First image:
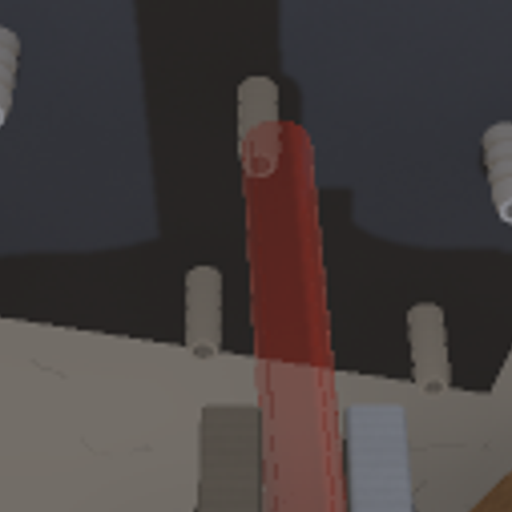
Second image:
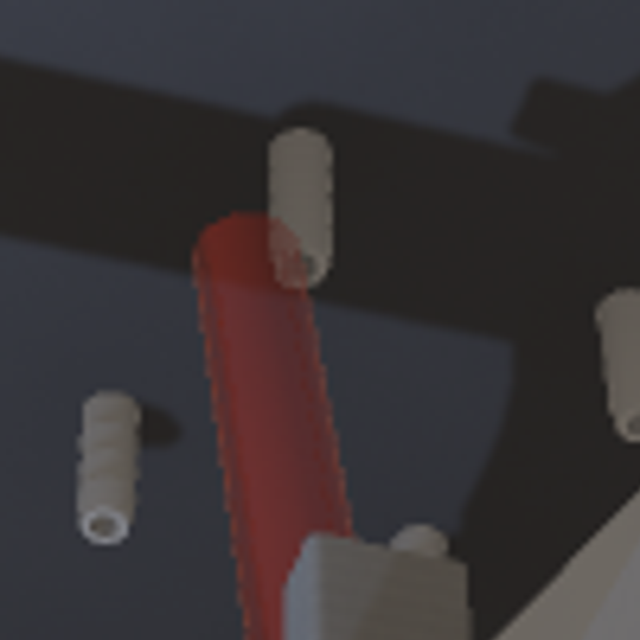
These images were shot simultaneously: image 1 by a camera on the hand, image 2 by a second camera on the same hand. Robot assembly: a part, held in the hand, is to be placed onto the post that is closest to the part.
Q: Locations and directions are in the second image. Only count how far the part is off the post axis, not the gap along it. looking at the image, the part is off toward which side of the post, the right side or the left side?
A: the left side

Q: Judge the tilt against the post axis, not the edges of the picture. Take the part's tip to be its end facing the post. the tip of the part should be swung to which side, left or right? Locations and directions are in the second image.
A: right

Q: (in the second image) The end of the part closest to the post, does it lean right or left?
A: It leans left.

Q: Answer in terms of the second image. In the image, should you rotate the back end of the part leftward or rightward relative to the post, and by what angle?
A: Leftward, 6°

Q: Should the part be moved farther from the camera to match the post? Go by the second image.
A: Yes

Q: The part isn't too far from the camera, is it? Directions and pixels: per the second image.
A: No, it isn't.
